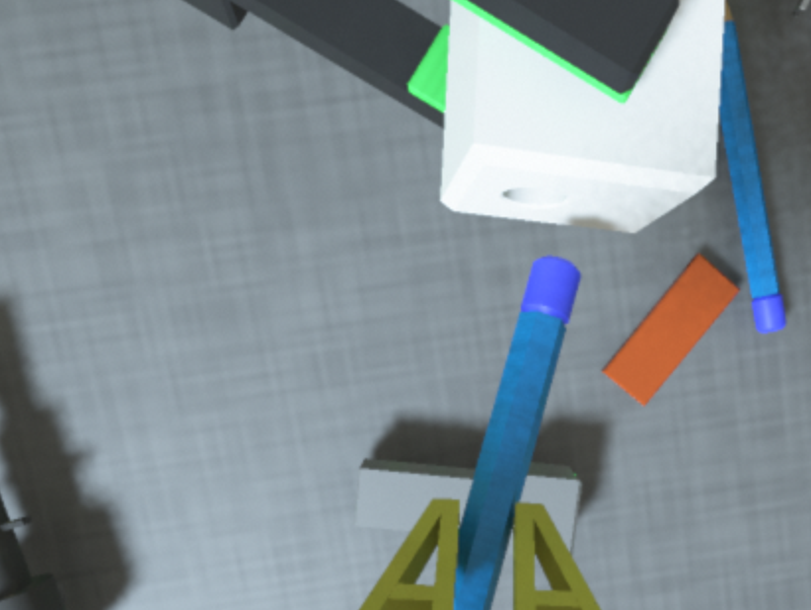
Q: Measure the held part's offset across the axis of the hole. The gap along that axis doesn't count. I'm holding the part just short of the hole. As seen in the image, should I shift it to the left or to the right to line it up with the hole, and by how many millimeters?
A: To the left, 5 mm
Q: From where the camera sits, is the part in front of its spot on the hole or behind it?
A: behind
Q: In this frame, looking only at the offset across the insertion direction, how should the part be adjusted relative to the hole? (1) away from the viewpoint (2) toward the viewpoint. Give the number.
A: 2
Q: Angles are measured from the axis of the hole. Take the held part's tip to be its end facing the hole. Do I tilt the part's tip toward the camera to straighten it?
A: Yes.
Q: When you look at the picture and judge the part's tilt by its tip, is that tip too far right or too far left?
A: The tip is too far right.
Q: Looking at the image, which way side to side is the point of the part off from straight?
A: Right
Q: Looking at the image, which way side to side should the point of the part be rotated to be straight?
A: Left
